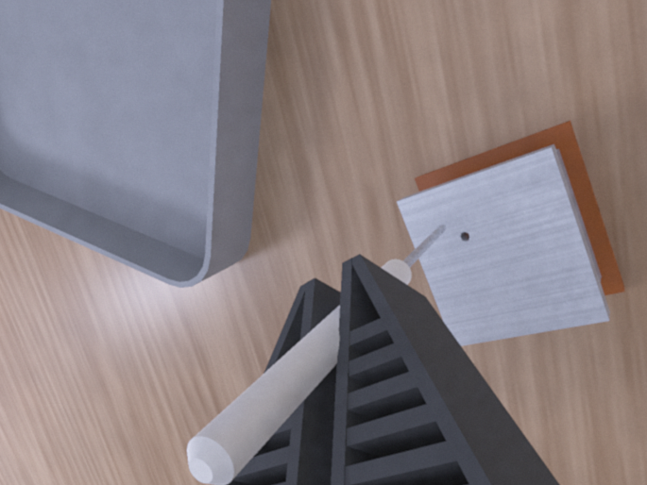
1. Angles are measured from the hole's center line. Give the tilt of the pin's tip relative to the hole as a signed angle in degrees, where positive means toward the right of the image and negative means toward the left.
-2°
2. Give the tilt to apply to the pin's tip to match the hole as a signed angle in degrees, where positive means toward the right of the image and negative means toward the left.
+2°
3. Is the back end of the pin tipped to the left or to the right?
right
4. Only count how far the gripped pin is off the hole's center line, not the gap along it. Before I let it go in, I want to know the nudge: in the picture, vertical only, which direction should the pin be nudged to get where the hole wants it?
Down
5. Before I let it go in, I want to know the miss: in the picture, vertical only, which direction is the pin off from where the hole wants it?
Up
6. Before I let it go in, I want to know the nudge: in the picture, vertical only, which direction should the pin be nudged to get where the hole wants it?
Down
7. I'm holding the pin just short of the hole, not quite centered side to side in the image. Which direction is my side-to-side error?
Leftward.
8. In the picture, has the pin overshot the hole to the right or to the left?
It has overshot to the left.
